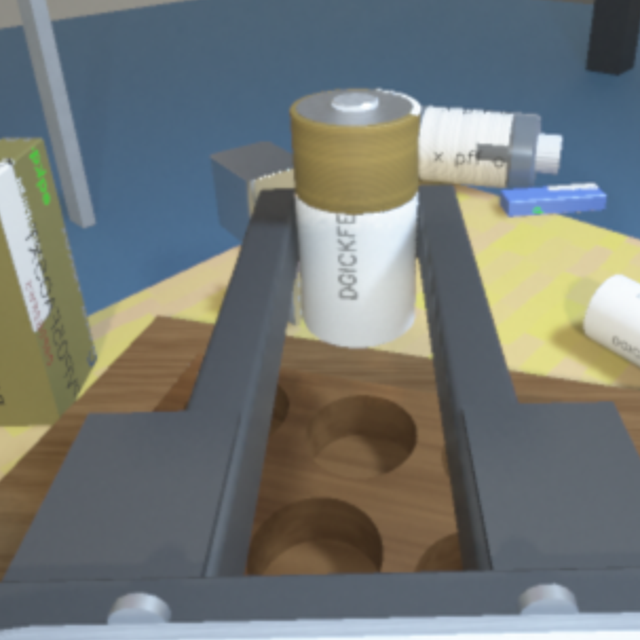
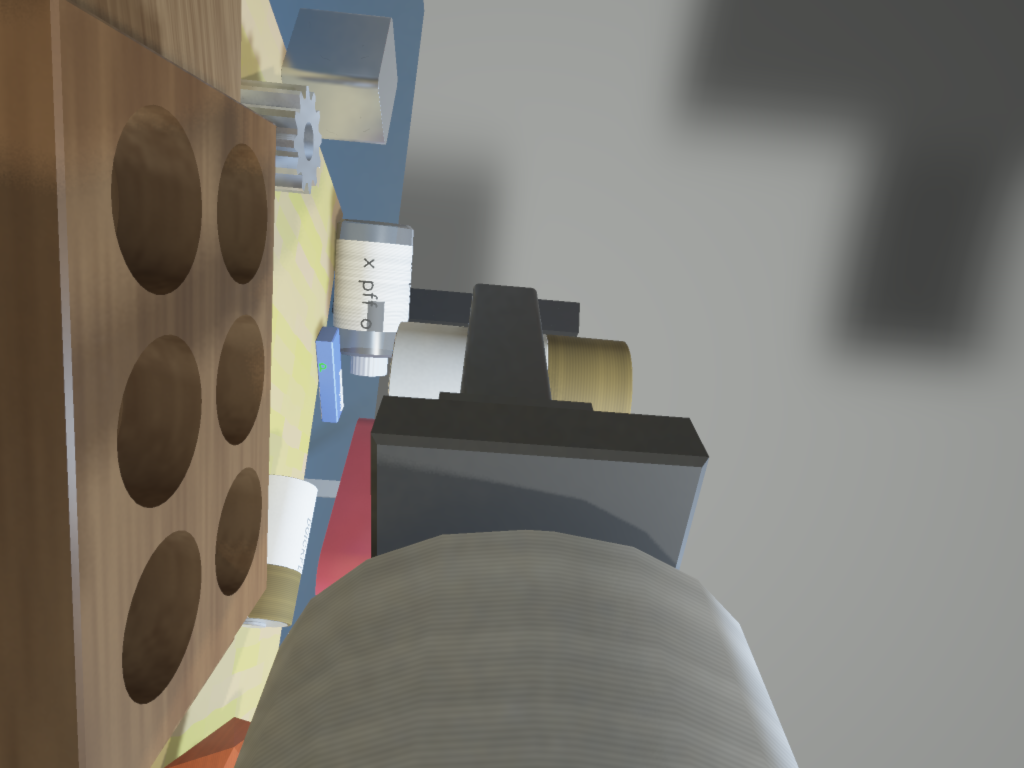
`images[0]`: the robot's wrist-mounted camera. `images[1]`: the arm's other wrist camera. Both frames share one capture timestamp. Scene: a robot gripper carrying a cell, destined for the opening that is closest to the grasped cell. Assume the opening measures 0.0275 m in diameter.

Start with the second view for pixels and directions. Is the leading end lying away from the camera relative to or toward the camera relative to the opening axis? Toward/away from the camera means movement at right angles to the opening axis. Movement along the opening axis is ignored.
away

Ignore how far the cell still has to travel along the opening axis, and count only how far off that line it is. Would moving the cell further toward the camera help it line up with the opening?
Yes

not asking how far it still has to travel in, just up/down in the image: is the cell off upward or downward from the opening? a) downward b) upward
b

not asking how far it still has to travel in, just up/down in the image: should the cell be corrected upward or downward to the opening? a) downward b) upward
a

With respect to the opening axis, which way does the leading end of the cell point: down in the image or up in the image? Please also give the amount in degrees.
0°

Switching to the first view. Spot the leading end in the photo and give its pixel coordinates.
(359, 314)

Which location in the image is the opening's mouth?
(361, 433)

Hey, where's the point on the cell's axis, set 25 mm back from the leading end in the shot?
(357, 217)

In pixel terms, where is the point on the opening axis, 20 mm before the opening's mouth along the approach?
(359, 368)

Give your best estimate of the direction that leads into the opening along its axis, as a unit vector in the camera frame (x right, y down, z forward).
[0.02, 0.90, 0.45]

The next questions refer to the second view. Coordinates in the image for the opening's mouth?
(242, 379)

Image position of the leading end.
(395, 379)

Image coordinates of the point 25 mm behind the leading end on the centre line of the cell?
(508, 389)

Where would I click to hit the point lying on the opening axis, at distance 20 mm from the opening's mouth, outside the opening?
(338, 387)

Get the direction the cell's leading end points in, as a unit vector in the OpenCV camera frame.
[-0.99, -0.09, -0.05]

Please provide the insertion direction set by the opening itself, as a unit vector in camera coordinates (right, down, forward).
[-1.00, -0.08, -0.05]

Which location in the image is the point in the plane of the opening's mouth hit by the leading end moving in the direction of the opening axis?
(252, 368)

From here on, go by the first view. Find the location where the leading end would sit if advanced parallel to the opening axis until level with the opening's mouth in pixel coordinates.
(362, 416)
